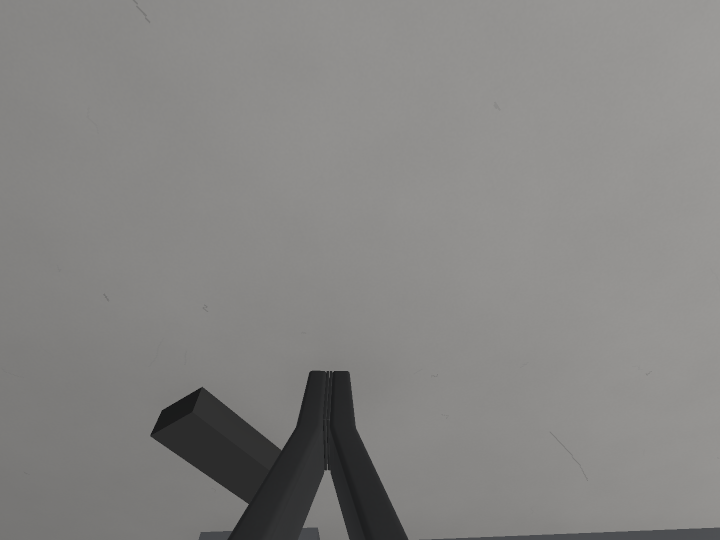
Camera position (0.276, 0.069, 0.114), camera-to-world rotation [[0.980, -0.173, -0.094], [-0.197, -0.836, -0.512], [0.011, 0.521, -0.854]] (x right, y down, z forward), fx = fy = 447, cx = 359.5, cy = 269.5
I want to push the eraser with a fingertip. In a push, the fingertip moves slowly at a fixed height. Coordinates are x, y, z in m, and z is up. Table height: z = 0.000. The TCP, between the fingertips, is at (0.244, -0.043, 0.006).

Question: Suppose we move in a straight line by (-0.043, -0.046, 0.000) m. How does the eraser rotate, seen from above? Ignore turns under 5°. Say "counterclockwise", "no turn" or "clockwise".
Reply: clockwise
